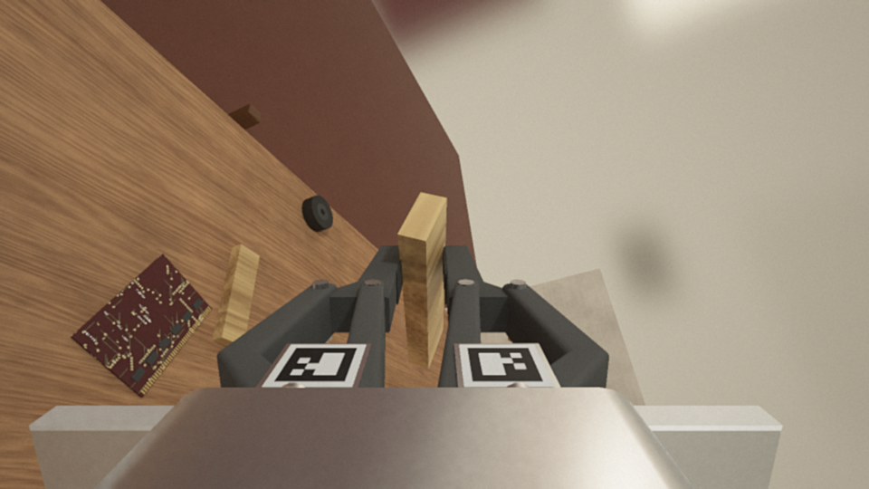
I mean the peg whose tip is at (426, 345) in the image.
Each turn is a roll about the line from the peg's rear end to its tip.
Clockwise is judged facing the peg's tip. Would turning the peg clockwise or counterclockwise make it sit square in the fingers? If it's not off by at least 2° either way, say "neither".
Clockwise

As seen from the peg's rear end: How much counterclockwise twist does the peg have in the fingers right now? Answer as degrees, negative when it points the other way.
-18
